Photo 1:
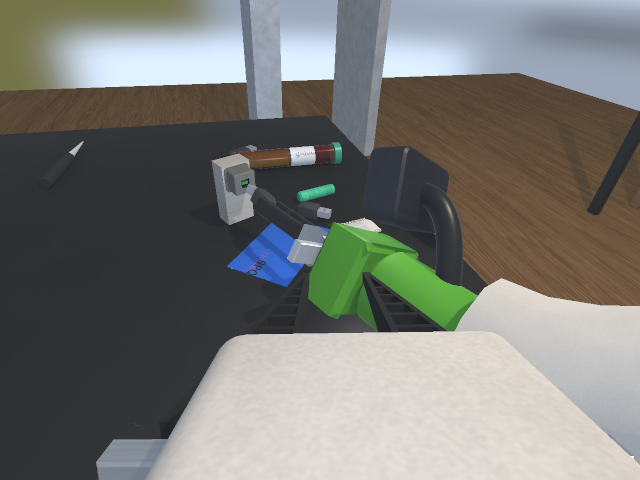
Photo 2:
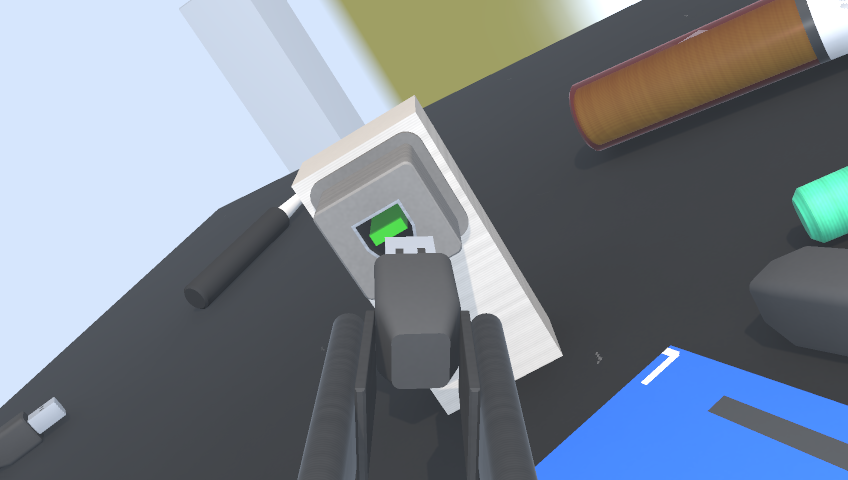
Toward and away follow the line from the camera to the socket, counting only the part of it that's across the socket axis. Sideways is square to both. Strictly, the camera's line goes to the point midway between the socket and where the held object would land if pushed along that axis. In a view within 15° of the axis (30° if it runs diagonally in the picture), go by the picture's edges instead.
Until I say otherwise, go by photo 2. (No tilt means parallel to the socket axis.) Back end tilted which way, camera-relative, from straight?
Away from the camera.
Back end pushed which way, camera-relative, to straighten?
Toward the camera.
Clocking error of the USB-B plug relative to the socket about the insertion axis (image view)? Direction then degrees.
CW 31 deg
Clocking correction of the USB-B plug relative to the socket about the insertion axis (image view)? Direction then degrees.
CCW 31 deg
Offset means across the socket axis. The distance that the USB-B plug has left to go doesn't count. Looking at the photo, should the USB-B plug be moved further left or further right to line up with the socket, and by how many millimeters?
Further left, 3.6 mm
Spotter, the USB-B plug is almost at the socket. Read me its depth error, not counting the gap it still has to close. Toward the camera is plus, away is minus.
-2.3 mm
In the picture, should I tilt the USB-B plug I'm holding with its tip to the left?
No
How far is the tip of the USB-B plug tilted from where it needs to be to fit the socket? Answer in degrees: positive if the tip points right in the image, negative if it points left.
-3°
